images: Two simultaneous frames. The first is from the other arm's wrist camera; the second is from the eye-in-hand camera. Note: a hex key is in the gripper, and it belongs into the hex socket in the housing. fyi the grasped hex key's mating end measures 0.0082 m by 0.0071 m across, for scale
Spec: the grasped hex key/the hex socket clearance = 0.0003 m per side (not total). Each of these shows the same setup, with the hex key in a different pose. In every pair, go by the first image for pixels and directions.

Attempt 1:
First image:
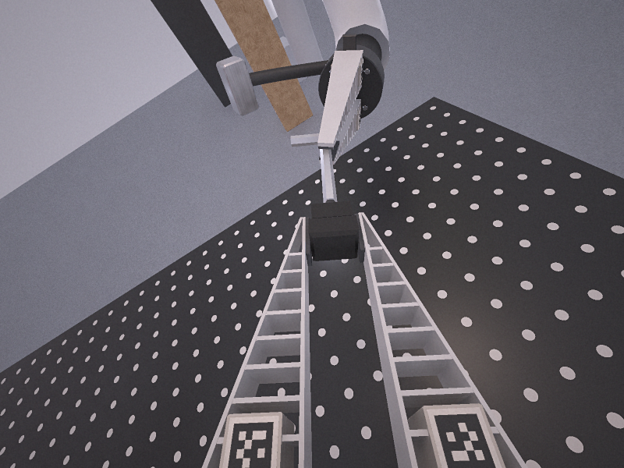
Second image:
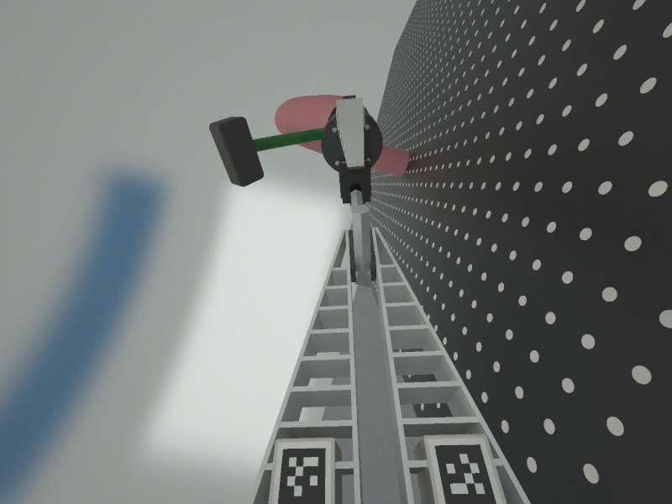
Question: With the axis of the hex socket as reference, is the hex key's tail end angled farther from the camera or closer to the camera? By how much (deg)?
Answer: 0°
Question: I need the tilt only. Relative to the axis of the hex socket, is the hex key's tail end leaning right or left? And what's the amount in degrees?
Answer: 0°
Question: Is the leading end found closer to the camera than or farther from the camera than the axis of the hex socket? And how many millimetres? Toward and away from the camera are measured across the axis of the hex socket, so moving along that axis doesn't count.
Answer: 0.3 mm closer
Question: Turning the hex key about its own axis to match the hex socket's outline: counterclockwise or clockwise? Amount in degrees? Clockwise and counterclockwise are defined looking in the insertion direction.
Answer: 0°
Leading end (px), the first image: (330, 203)
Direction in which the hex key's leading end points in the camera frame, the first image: [0.02, 0.74, -0.67]

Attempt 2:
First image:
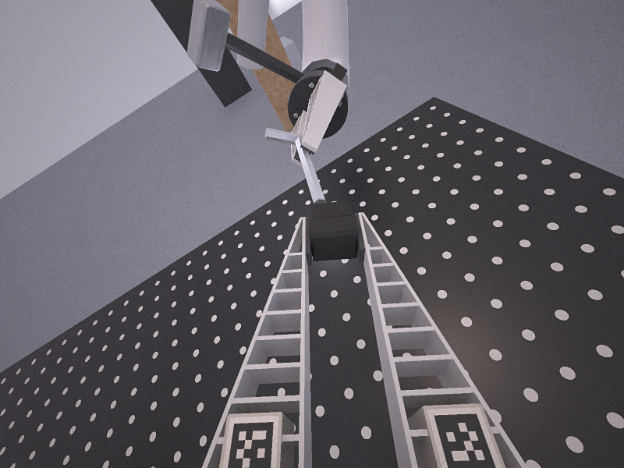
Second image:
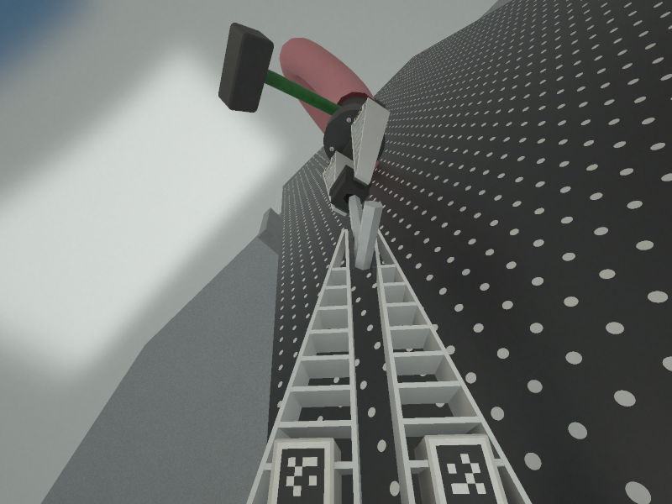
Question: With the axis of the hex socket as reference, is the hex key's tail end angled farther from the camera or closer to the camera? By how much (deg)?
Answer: 1° closer
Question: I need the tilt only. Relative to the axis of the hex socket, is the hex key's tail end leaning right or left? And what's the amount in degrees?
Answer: 10° left
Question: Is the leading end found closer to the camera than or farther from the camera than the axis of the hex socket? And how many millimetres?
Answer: 0.3 mm farther
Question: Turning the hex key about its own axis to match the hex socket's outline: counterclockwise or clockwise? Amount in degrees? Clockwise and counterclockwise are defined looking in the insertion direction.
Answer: 24° clockwise
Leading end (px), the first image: (319, 203)
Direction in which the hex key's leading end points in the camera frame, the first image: [0.20, 0.73, -0.66]

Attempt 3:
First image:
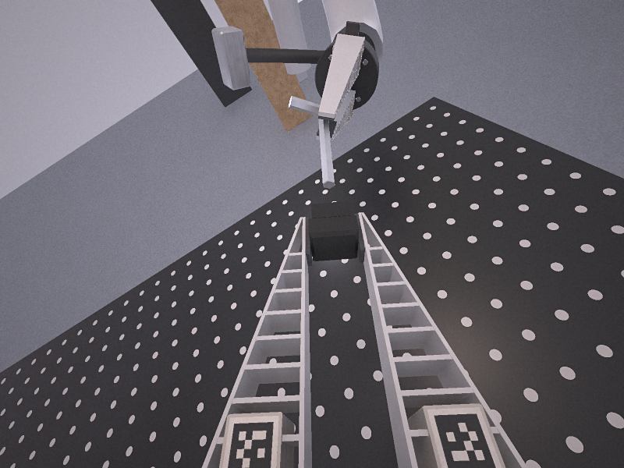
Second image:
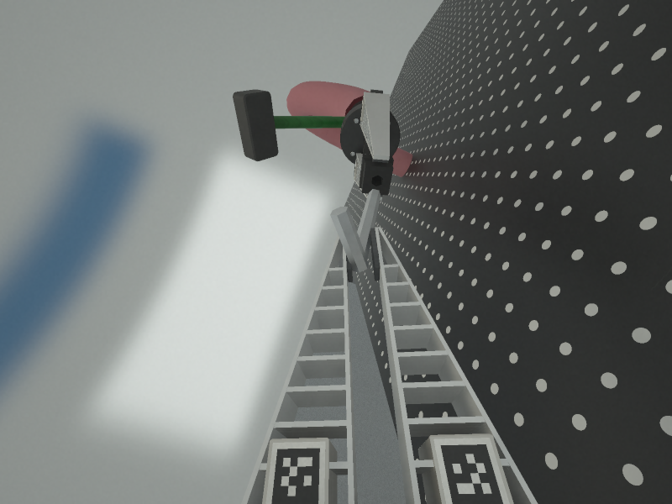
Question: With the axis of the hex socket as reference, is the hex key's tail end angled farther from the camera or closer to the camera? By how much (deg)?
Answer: 10° closer
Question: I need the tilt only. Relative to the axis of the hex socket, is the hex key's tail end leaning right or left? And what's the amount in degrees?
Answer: 1° right
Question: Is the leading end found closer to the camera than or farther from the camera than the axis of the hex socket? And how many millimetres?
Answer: 3.4 mm closer
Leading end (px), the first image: (328, 184)
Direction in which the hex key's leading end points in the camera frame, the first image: [0.03, 0.84, -0.54]

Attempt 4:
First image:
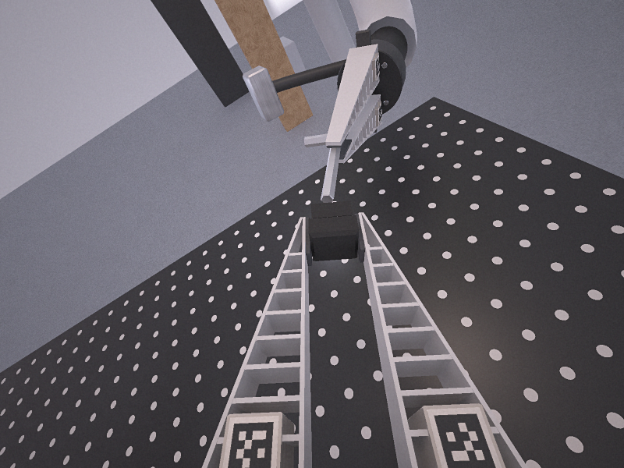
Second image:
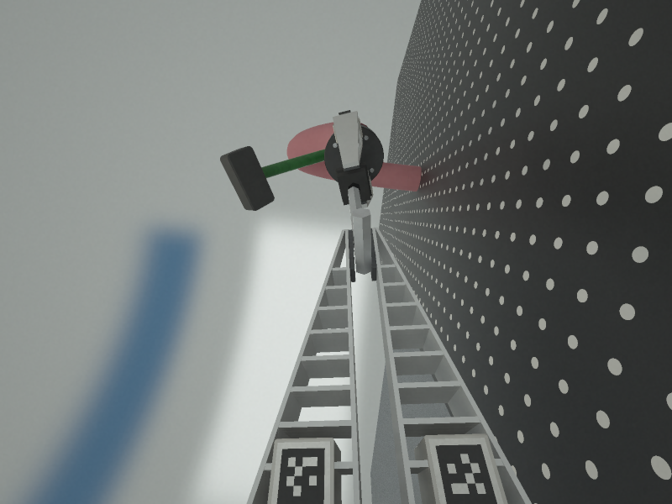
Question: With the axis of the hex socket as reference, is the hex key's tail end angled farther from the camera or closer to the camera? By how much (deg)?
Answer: 1° farther
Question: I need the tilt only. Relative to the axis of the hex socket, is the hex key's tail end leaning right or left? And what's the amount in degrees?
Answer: 9° right
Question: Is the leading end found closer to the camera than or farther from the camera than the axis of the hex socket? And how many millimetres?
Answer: 0.5 mm closer
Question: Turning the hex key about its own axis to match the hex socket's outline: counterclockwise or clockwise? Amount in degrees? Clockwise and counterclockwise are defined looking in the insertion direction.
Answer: 8° counterclockwise
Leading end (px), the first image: (327, 199)
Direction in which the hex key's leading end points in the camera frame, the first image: [-0.14, 0.73, -0.67]

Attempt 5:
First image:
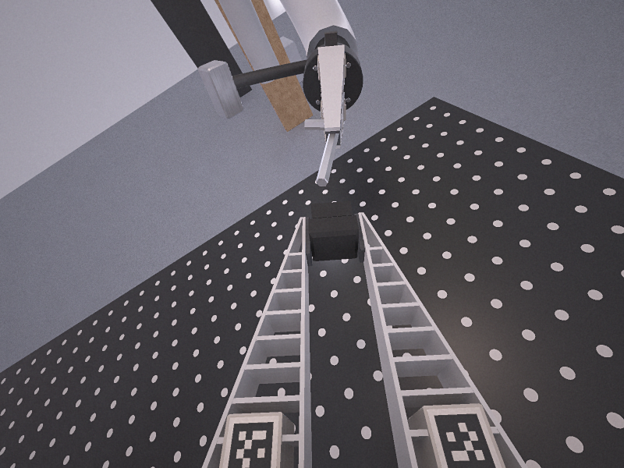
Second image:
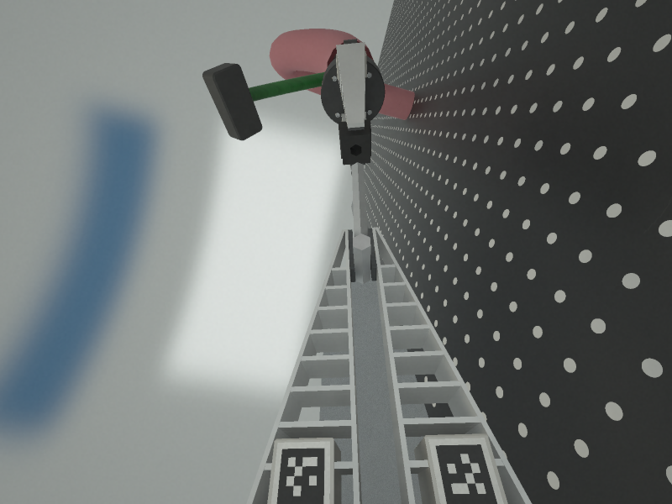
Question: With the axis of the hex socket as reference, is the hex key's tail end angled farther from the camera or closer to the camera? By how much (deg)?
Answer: 1° closer
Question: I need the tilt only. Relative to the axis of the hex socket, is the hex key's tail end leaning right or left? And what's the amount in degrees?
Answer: 12° right
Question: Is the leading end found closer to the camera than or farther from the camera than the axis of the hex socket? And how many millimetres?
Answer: 0.1 mm farther
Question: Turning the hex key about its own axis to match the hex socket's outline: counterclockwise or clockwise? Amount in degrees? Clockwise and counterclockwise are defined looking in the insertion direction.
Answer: 0°
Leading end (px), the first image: (321, 182)
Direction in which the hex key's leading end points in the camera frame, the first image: [-0.18, 0.75, -0.64]
